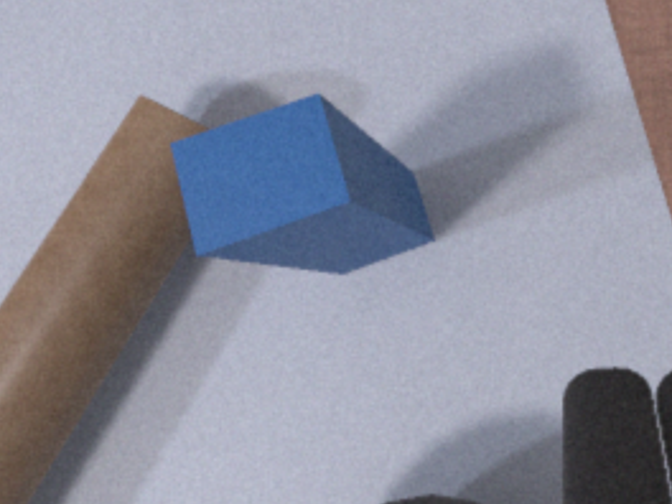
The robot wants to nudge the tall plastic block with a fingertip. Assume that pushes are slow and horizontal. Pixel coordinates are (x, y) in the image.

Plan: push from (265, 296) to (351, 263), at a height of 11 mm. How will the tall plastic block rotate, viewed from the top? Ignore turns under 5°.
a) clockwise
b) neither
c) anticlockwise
c
